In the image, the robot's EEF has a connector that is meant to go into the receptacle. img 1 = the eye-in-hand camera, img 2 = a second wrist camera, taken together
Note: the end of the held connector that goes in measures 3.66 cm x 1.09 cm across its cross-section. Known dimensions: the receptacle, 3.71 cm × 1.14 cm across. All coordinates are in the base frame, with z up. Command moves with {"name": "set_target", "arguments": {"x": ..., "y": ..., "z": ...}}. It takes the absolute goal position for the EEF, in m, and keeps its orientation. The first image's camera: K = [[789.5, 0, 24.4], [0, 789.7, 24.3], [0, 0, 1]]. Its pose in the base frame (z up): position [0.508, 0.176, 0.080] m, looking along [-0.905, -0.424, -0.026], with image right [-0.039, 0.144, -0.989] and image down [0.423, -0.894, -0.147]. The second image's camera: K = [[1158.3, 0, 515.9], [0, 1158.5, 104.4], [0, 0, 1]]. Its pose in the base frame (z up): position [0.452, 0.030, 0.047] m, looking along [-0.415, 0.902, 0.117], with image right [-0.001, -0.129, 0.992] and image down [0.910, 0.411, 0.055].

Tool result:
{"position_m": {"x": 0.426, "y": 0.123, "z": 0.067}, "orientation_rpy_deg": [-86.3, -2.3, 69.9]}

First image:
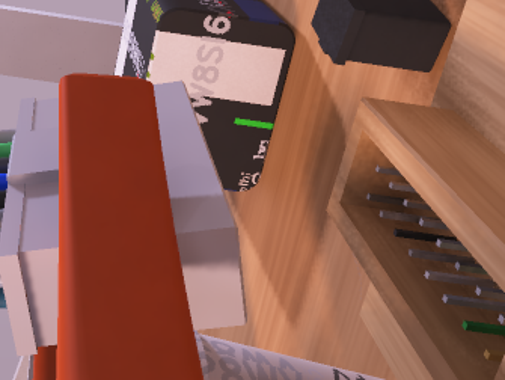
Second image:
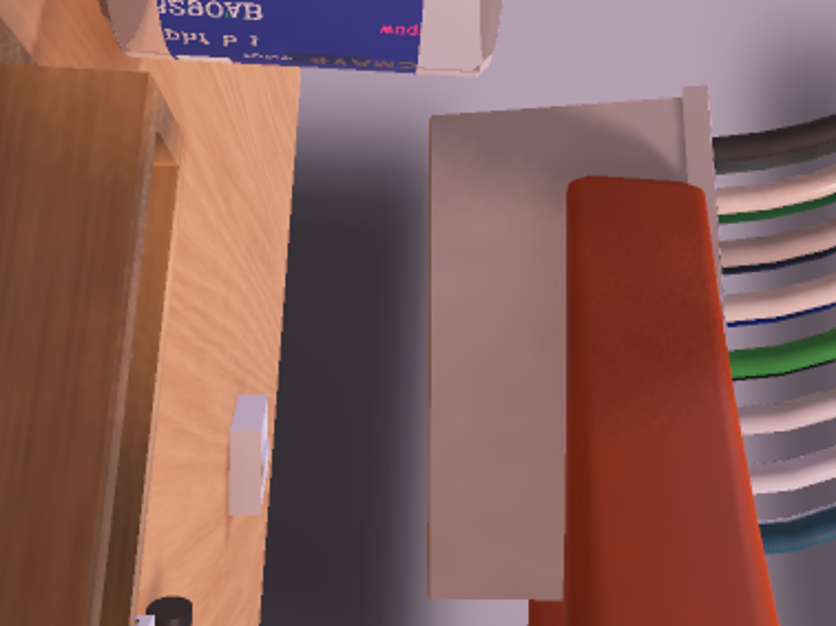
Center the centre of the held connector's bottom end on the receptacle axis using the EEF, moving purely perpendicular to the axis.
{"name": "set_target", "arguments": {"x": 0.430, "y": 0.121, "z": 0.067}}
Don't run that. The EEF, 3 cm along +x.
{"name": "set_target", "arguments": {"x": 0.456, "y": 0.123, "z": 0.067}}
